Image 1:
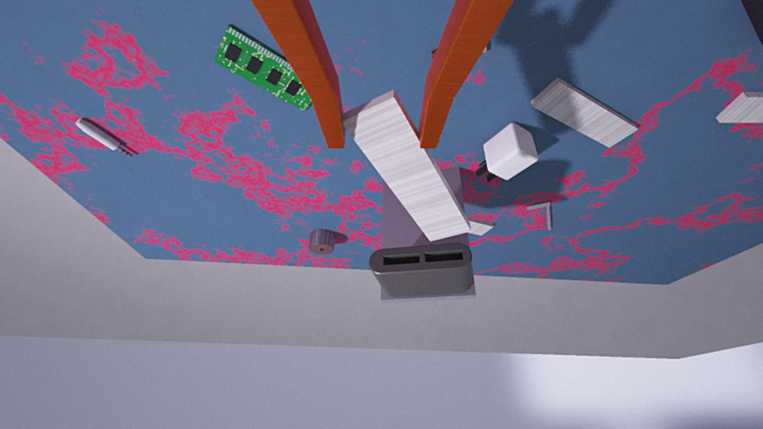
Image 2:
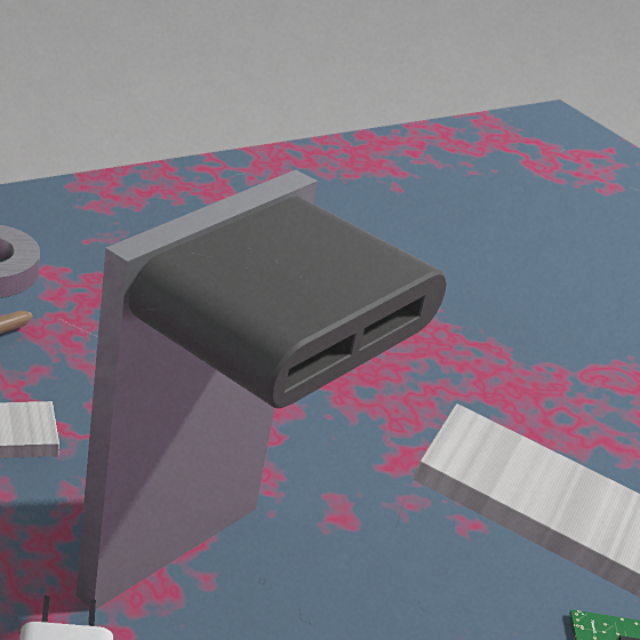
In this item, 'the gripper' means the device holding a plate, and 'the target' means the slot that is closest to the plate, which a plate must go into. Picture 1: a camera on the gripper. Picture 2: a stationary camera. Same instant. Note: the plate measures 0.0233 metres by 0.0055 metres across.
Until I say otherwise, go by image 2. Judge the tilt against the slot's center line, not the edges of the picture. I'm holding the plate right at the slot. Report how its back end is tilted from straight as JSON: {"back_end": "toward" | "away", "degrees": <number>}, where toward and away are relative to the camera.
{"back_end": "away", "degrees": 17.5}
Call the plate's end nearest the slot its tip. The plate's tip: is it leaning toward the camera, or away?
toward
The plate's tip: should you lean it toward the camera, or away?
away
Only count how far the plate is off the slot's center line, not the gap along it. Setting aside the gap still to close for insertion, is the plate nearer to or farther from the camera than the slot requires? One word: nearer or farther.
nearer
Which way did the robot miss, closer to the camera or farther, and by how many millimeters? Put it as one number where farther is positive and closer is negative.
-6 mm
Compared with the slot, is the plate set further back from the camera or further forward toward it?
Further forward
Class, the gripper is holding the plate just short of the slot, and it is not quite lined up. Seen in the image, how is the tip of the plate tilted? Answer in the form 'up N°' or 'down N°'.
down 5.0°
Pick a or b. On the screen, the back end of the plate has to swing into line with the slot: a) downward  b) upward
a
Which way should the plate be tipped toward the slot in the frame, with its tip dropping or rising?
rising
